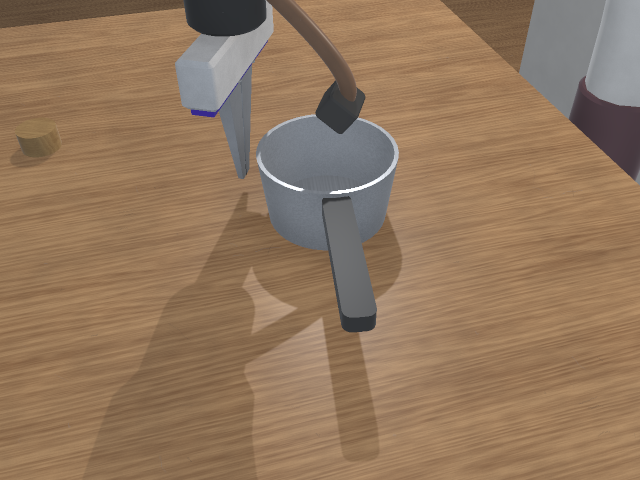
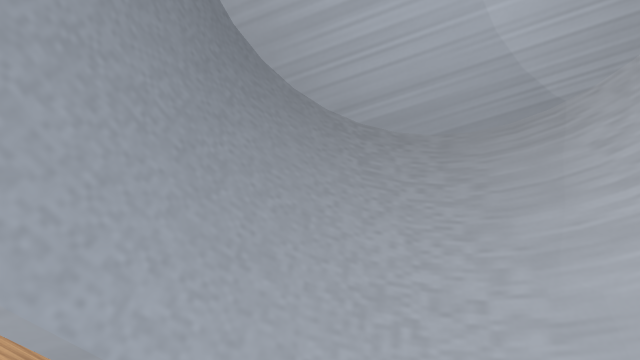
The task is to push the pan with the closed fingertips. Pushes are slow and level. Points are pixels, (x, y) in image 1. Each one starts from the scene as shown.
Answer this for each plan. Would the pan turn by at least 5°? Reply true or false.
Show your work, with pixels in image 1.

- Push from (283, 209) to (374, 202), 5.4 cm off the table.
Center of mass: (328, 193)
Looking along the push, its line passes 5.1 cm right of the center of mass.
Pushing on the right turns it counterclockwise.
Answer: true

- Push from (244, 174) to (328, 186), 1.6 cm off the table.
Center of mass: (328, 193)
Looking along the push, its line passes 2.3 cm left of the center of mass.
Pushing on the left turns it clockwise.
Answer: true

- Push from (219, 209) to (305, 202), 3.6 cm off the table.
Center of mass: (328, 193)
Looking along the push, its line passes 2.3 cm right of the center of mass.
Pushing on the right turns it counterclockwise.
Answer: true

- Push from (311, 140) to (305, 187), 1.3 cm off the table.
Center of mass: (328, 193)
Looking along the push, its line passes 2.2 cm right of the center of mass.
Pushing on the right turns it counterclockwise.
Answer: true

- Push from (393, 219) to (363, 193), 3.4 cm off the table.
Center of mass: (328, 193)
Looking along the push, its line passes 1.8 cm right of the center of mass.
Pushing on the right turns it counterclockwise.
Answer: true
